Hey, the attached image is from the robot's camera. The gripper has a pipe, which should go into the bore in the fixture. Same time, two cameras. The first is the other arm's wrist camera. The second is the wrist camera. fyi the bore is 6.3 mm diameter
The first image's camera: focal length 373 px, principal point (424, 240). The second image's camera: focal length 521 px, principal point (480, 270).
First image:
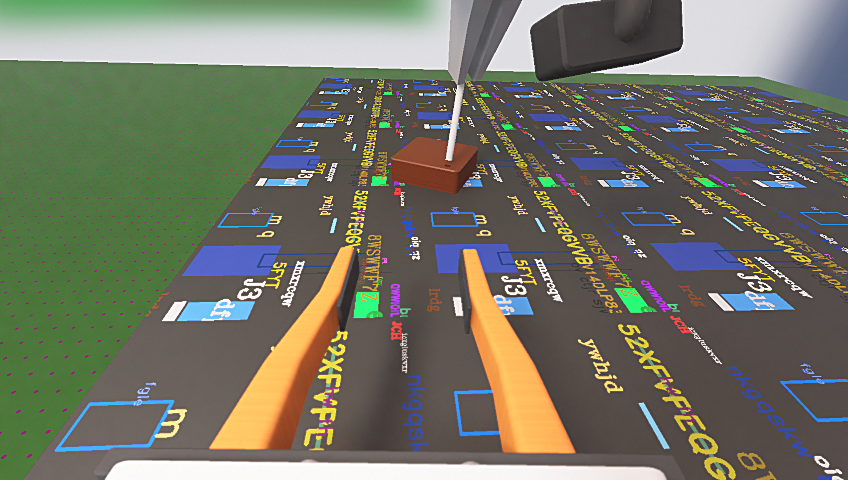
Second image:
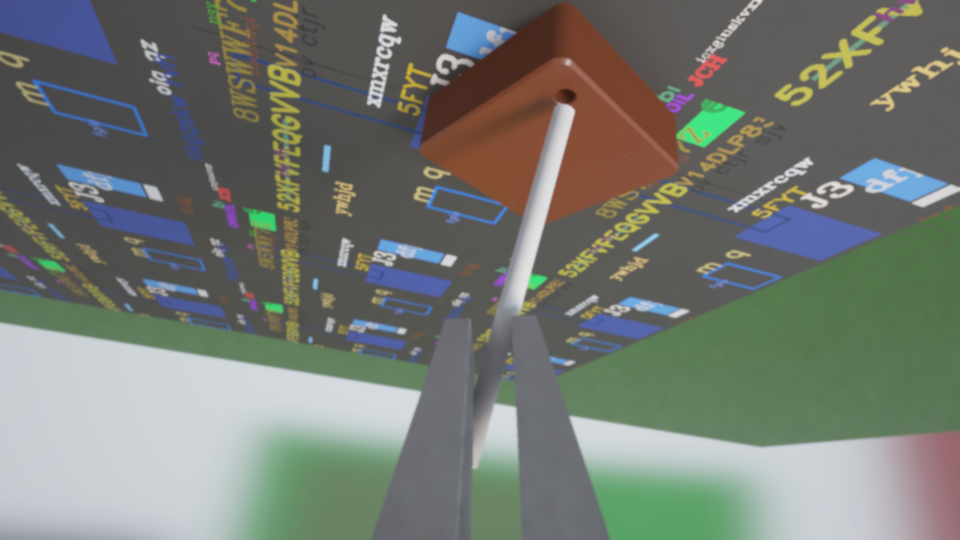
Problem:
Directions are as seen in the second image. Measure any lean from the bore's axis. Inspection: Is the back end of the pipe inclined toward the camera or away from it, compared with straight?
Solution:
The back end is inclined 9° away from the camera.

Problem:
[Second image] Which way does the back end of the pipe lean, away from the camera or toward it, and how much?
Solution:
Away from the camera, 9 degrees.

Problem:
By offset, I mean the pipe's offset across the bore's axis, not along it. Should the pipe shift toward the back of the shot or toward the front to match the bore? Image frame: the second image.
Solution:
Toward the back

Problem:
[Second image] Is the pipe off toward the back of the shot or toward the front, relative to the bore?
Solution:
Toward the front

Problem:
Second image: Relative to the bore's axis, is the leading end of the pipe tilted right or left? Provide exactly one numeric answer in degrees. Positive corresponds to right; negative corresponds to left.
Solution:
11

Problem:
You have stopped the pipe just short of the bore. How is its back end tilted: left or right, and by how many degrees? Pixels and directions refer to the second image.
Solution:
Left, 11°

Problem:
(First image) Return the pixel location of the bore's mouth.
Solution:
(448, 165)

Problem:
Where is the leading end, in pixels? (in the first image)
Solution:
(448, 159)

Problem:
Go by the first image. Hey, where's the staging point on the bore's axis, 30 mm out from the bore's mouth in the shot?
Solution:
(450, 133)

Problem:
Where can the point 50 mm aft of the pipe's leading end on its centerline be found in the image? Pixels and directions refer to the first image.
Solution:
(458, 101)

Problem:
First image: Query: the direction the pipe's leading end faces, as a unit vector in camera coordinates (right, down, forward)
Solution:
[-0.14, 0.92, 0.37]

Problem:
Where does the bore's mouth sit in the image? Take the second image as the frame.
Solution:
(564, 97)

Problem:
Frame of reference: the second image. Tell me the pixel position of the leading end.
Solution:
(564, 110)

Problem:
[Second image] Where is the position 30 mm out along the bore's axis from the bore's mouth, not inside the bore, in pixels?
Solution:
(561, 181)

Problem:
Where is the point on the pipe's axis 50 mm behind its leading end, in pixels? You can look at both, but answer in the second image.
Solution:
(520, 269)

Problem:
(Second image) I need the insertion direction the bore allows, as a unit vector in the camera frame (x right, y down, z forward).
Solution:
[0.10, -0.91, 0.41]

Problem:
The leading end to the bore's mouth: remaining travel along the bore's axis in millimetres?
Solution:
5.5 mm

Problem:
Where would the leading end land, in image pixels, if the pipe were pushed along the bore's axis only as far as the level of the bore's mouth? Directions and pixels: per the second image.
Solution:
(564, 95)

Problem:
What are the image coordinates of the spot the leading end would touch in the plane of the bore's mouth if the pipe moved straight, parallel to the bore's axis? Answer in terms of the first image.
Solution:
(448, 165)

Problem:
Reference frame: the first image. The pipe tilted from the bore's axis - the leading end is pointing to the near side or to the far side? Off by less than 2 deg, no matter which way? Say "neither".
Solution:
near side
